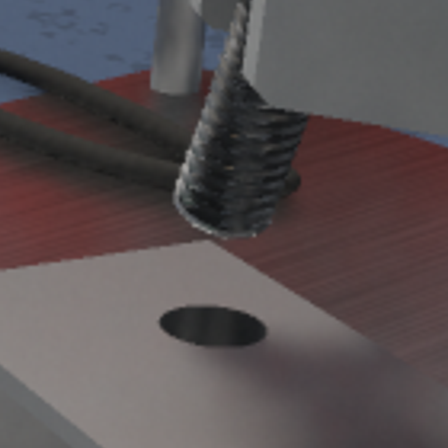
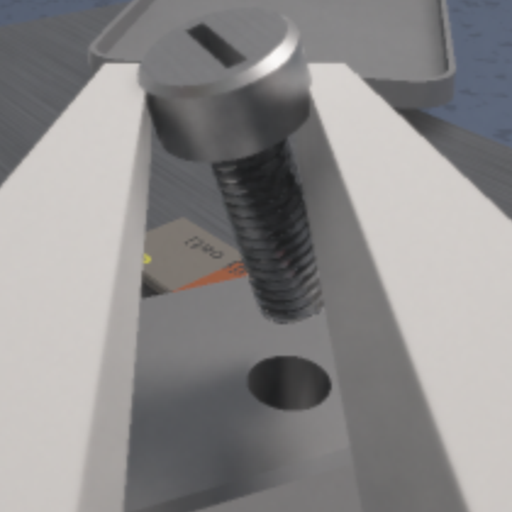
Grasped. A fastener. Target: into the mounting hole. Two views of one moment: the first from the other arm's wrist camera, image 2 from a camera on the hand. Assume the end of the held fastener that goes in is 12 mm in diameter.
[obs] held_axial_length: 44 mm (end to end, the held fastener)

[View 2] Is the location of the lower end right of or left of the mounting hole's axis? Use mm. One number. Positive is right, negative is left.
0.6
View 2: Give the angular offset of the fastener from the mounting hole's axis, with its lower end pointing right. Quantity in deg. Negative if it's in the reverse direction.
15
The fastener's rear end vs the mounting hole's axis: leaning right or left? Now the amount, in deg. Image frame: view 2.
15 degrees left
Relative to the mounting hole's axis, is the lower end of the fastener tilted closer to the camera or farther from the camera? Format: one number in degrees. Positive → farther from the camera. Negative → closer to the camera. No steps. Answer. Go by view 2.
10
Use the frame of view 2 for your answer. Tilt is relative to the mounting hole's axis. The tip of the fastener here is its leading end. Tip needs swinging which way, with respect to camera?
Toward the camera.
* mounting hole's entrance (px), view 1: [213, 326]
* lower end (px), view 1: [220, 210]
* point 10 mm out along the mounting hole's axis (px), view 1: [222, 247]
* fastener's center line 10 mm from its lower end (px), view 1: [246, 138]
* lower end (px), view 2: [295, 297]
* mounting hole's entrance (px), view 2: [289, 382]
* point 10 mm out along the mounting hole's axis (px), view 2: [290, 324]
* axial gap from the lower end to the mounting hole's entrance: 14.3 mm
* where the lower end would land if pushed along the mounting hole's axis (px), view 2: [292, 380]
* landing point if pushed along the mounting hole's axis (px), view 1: [208, 324]
